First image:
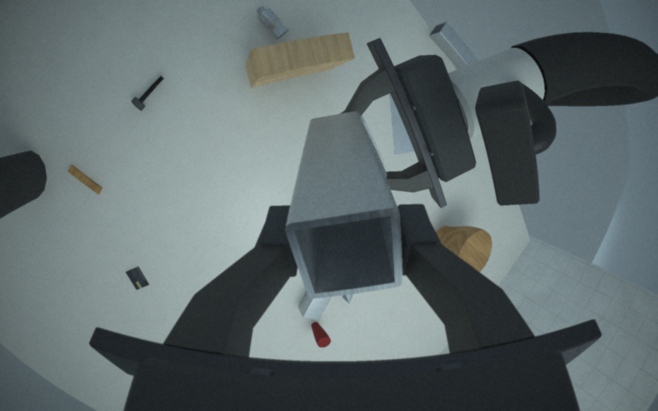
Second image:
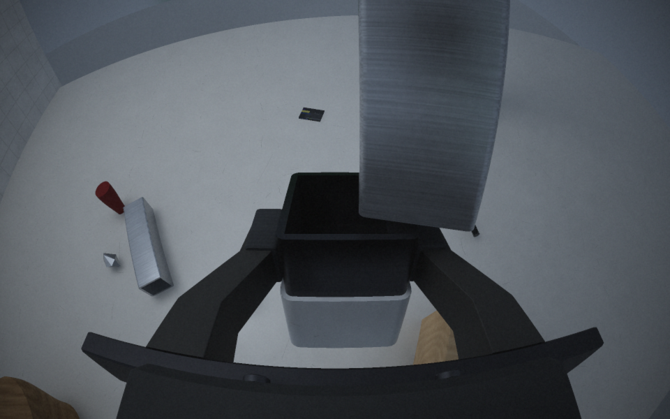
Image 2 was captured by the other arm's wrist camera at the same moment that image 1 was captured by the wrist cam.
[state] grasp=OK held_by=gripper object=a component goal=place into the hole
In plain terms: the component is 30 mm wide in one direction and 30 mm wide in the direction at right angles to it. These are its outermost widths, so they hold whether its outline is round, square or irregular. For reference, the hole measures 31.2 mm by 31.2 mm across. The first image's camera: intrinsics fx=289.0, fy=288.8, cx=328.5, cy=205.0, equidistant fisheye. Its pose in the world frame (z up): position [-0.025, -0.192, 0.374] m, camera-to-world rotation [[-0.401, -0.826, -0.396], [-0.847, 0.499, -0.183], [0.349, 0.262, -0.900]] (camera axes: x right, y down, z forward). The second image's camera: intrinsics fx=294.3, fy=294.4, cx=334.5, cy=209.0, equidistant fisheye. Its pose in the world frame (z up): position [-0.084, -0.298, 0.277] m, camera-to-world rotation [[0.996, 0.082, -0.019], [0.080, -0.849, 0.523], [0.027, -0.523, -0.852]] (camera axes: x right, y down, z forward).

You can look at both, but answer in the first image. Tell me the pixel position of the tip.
(338, 138)
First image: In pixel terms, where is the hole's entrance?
(352, 165)
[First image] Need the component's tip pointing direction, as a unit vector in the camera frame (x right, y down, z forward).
[0.00, -0.52, 0.85]
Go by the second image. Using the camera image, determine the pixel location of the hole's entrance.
(346, 200)
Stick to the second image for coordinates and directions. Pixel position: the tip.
(419, 194)
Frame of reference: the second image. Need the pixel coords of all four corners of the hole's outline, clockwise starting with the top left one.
(297, 175), (391, 175), (411, 233), (284, 233)
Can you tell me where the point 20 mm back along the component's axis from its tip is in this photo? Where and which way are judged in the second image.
(426, 127)
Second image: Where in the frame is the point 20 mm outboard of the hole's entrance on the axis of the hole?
(347, 132)
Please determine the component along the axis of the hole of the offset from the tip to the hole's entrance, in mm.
2.1 mm
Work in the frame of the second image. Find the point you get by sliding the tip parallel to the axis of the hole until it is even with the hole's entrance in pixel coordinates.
(418, 200)
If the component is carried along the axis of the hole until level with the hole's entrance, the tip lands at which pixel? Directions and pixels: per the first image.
(338, 137)
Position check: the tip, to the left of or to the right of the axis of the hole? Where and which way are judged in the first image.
left
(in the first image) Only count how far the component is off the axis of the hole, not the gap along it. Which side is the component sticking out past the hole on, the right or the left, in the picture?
left
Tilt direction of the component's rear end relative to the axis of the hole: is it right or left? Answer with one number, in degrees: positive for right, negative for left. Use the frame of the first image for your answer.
1
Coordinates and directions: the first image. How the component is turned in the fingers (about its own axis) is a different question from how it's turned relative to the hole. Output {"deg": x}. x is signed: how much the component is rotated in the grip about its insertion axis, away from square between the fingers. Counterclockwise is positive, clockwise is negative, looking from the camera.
{"deg": 9}
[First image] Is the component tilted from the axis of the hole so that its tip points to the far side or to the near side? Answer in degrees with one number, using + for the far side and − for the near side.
-2
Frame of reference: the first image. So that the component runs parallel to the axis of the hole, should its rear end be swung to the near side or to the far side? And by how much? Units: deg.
near side, 2°
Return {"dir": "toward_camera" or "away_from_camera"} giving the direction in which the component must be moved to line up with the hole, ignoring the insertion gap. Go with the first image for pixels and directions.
{"dir": "away_from_camera"}
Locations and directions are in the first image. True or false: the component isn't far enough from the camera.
True
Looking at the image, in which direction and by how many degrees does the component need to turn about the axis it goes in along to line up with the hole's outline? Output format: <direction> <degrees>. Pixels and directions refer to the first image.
counterclockwise 17
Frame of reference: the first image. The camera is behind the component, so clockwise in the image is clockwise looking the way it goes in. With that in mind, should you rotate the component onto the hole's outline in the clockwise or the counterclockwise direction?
Rotate it in the counterclockwise direction.
